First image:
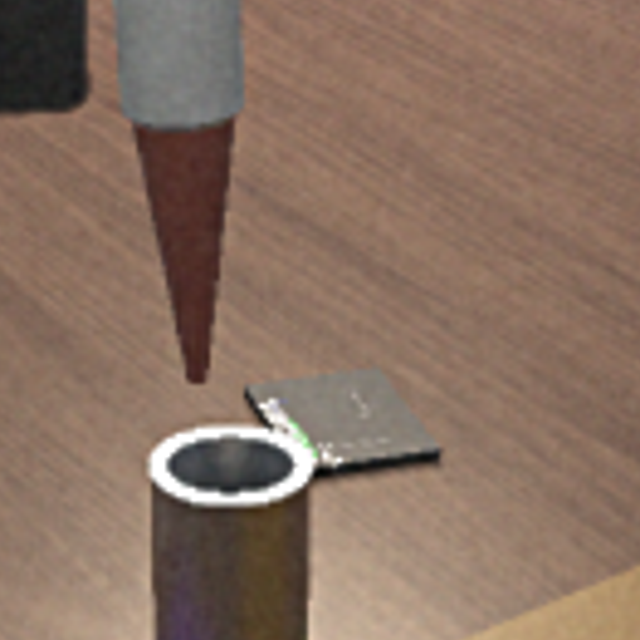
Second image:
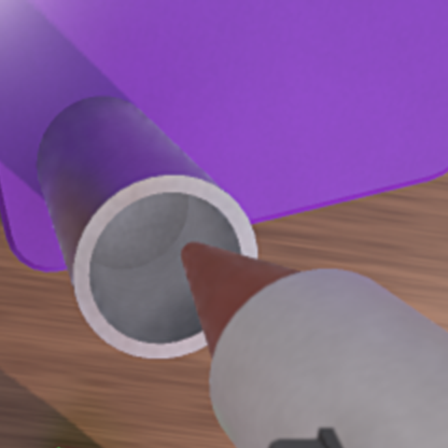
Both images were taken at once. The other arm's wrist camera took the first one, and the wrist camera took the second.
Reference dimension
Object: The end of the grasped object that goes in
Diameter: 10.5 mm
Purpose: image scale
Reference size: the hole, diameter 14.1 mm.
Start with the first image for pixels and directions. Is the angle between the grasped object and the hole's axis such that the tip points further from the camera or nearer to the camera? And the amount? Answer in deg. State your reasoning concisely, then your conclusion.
Tip at [197, 380]
30 mm back along its center line: [182, 94]
If it were straight, that would be at [194, 98]
The difference has a component of 5.6 px further from the camera
At about 3.66 px/mm, that's 5.6 / 3.66 = 1.5 mm
Its back end leans asin(1.5 / 30) = 3° that way, so its tip points nearer to the camera
=> nearer, 3 deg

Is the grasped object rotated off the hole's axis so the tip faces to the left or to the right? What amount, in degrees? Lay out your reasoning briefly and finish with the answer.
Tip at [197, 380]
30 mm back along its center line: [182, 94]
If it were straight, that would be at [194, 98]
The difference has a component of 12.7 px to the left
At about 10.27 px/mm, that's 12.7 / 10.27 = 1.2 mm
Its back end leans asin(1.2 / 30) = 2° that way, so its tip points to the right
=> right, 2 deg

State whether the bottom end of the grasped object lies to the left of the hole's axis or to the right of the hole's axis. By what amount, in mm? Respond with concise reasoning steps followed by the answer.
Tip at [197, 380], hole at [230, 464]
Gap along the axis ≈ 11.0 mm
Pushed straight in, it lands at [198, 475]
Its miss has a component of 32.3 px to the left
Scale that way ≈ 9.5 px/mm
Offset = 32.3 / 9.5 = 3.4 mm
=> left, 3.4 mm

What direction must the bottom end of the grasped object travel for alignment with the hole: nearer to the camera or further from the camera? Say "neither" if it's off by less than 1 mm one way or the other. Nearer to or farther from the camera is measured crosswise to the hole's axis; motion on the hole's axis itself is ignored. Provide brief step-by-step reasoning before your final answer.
The first image: tip at [197, 380], hole at [230, 464]
The second image: tip at [193, 254], hole at [165, 270]
Let g be the gap along the axis, d the offset away from the first image's camera, and s the offset to the right in the first image
s ≈ -3.4 mm
In the first image it looks 8.6 mm out along the axis: 0.89 g + 0.46 d = 8.6
In the second image it looks 0.1 mm out along the axis: 0.3 g + 0.91 d + 0.28 s = 0.1
Solving: g = 10.9 mm, d = -2.4 mm
=> further

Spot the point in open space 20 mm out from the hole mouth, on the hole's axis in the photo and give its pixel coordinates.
[230, 288]

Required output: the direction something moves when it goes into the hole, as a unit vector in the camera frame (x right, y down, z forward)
[0.00, 0.85, 0.53]

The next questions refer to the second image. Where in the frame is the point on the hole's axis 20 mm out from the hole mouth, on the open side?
[206, 337]

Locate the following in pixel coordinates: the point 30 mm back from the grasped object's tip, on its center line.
[316, 377]

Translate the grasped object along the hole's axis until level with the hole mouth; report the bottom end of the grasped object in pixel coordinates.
[171, 224]

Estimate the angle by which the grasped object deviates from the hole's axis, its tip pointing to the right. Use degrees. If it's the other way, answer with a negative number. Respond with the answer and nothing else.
-4

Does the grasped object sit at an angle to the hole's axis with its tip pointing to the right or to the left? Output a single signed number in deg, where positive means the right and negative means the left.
-4
